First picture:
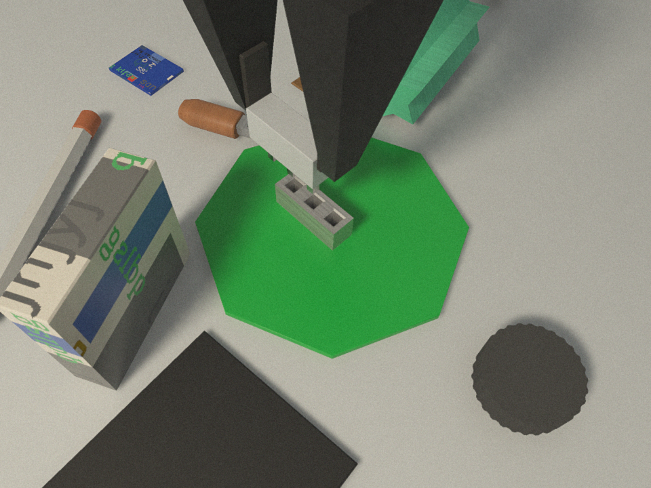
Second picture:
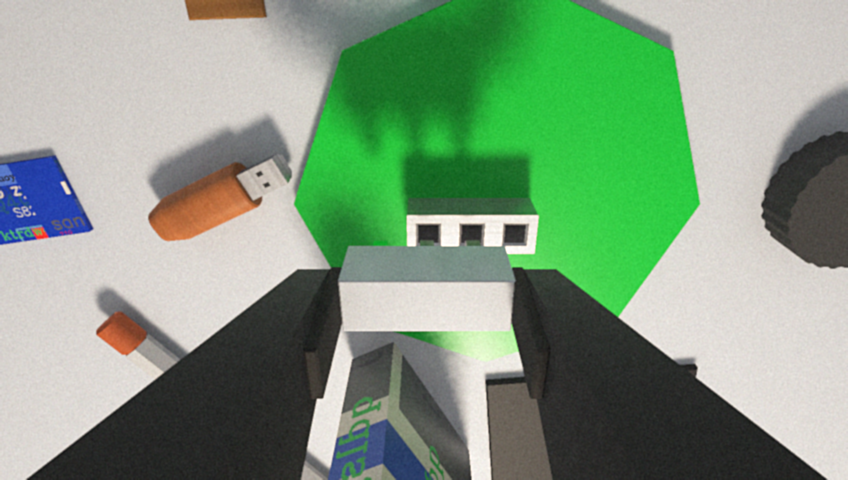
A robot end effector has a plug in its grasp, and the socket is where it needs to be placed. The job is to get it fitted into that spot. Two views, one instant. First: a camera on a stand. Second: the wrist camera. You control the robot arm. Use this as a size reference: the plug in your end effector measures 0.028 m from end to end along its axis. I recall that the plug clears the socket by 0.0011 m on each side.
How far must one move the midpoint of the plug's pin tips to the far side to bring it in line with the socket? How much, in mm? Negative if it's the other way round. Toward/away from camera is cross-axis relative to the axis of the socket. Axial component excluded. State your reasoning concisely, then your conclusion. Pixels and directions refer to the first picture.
The first picture: leading end at (293, 173), socket at (313, 200)
The second picture: leading end at (426, 246), socket at (471, 234)
Let g be the gap along the axis, d the offset away from the first picture's camera, and s the offset to the right in the first picture
s ≈ -8.3 mm
In the first picture it looks 11.5 mm out along the axis: 0.6 g + 0.8 d + 0.02 s = 11.5
In the second picture it looks 0.9 mm out along the axis: 0.46 g - 0.72 d - 0.53 s = 0.9
Solving: g = 7.0 mm, d = 9.3 mm
So: -9.3
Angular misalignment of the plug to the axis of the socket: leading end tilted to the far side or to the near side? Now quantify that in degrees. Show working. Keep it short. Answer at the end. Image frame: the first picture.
If it were straight, the plug would be seen about 40° from end-on
It's seen about 40° from end-on
Its back end leans 40 - 40 = 0°
So: 0°
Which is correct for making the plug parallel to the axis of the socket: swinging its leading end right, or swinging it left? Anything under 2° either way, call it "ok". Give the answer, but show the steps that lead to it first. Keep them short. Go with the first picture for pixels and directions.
Leading end at (293, 173)
20 mm back along its center line: (291, 139)
If it were straight, that would be at (291, 139)
The difference has a component of 0.0 px left
At about 2.59 px/mm, that's 0.0 / 2.59 = 0.0 mm
Its back end leans asin(0.0 / 20) = 0° that way
So: ok
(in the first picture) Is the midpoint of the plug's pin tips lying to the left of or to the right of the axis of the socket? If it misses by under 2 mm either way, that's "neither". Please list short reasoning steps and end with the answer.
Leading end at (293, 173), socket at (313, 200)
Gap along the axis ≈ 7.1 mm
Pushed straight in, it lands at (293, 183)
Its miss has a component of 19.5 px left
Scale that way ≈ 2.35 px/mm
Offset = 19.5 / 2.35 = 8.3 mm
So: left
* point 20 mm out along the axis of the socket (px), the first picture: (313, 169)
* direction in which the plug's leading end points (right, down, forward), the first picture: [-0.02, 0.53, 0.85]
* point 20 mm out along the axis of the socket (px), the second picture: (478, 272)
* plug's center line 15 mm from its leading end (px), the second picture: (426, 276)
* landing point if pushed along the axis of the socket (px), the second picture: (426, 234)
